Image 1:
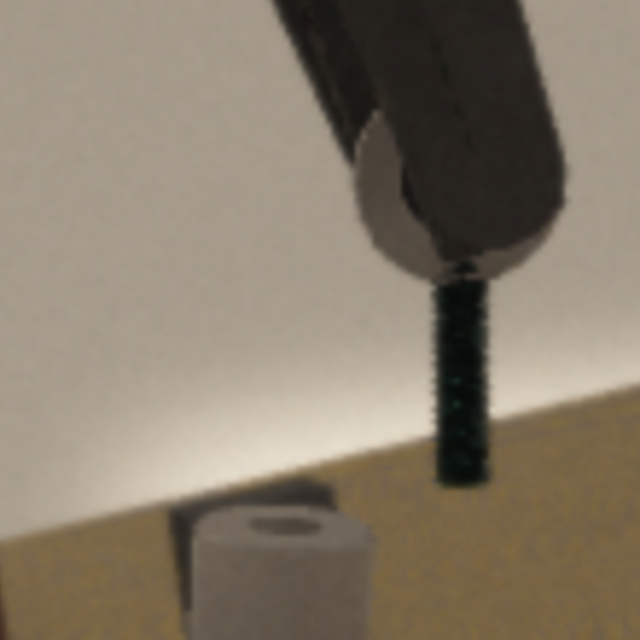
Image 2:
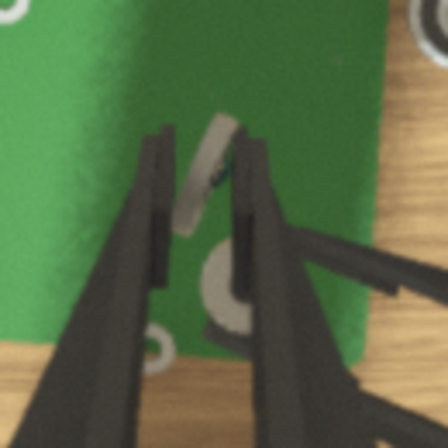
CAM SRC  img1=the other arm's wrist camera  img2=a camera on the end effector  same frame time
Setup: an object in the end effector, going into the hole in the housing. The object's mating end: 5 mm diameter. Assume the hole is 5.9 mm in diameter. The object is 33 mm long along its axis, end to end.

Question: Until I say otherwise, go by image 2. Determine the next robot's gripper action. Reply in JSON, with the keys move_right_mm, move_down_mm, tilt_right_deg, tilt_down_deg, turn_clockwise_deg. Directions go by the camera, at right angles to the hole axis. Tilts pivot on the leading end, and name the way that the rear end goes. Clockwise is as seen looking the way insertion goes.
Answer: {"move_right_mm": 4.8, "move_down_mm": 17.7, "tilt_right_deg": 3, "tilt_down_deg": -4, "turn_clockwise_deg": 0}
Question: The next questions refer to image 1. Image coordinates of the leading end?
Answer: [462, 483]
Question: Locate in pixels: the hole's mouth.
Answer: [285, 525]
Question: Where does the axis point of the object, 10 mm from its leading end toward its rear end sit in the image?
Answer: [461, 361]
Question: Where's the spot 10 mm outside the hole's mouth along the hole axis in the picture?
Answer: [291, 398]
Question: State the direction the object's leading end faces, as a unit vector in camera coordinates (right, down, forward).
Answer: [0.04, 0.97, 0.24]
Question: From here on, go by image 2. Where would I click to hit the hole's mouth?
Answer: [247, 286]
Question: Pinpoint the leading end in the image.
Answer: [215, 168]
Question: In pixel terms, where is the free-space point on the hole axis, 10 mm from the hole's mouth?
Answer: [249, 290]
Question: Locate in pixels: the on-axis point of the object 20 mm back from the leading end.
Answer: [206, 173]
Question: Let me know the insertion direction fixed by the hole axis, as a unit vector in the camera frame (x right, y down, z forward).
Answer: [0.06, 0.08, 1.00]
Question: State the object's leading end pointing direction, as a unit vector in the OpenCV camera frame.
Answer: [0.11, 0.02, 0.99]
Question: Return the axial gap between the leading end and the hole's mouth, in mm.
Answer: 1.4
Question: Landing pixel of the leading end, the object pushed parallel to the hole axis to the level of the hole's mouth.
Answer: [215, 168]
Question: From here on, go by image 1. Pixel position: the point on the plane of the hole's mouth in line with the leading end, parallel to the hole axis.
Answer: [461, 500]
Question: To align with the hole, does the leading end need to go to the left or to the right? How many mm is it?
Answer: 13.8 mm left
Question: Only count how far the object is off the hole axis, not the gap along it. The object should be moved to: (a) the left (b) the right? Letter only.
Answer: a
